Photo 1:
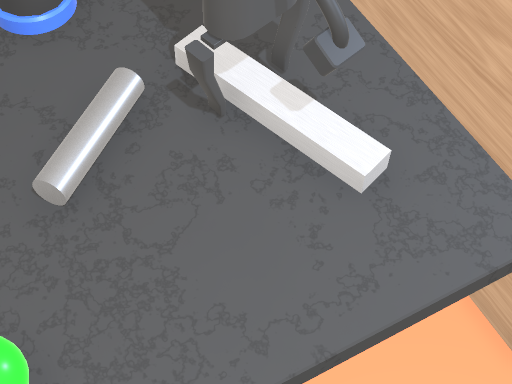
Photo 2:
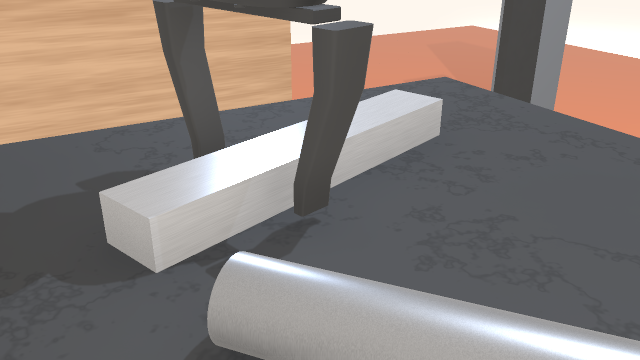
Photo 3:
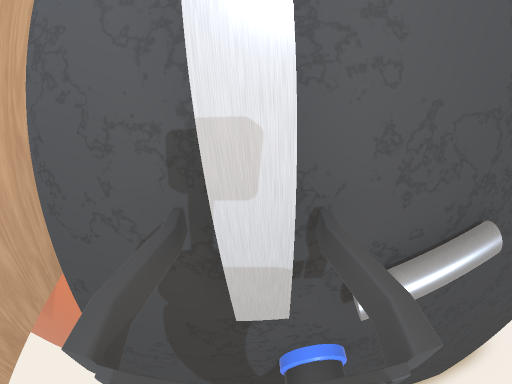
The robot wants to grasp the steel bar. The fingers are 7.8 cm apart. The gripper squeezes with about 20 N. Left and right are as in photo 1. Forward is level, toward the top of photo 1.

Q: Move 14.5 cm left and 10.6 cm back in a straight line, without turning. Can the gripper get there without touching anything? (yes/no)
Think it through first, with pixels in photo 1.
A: Path of the gripper's tip: (249, 86) to (87, 171)
Height above the table: 0.8 cm to 0.8 cm
After 2.2 cm, a finger hits the steel bar at (265, 80).
Answer: no
